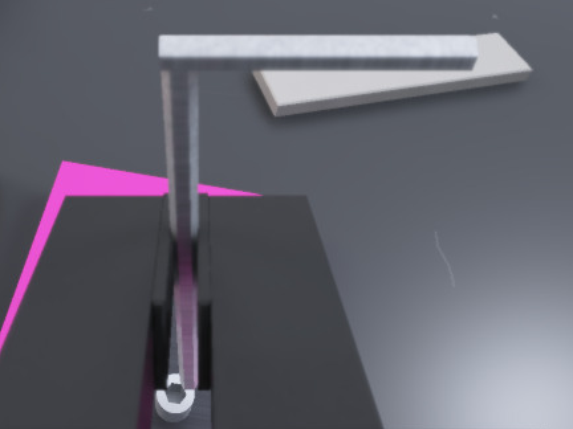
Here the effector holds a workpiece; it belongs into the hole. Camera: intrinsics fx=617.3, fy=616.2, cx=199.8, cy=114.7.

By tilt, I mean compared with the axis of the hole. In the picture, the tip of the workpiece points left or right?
right
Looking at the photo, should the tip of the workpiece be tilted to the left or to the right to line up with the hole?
To the left.
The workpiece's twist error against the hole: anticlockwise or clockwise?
The twist error is anticlockwise.
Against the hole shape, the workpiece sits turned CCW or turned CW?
CCW
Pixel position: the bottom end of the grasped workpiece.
[189, 382]
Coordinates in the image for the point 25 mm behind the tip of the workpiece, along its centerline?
[187, 319]
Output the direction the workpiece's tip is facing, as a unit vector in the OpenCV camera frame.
[0.00, 0.70, 0.71]
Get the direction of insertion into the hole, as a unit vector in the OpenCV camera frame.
[-0.12, 0.68, 0.72]
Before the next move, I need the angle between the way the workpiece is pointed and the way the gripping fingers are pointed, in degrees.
66 degrees
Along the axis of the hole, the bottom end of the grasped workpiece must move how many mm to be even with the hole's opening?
7 mm
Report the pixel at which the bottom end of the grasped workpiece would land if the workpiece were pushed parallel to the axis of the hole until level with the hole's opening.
[185, 394]
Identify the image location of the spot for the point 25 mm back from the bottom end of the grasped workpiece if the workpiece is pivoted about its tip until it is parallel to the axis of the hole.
[205, 323]
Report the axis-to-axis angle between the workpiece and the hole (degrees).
7 degrees
